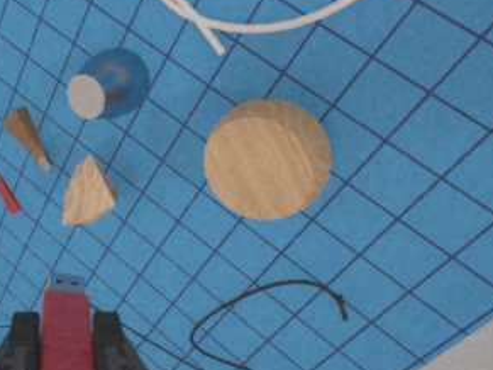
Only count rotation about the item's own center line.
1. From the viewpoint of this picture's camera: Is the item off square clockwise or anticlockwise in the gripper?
Clockwise
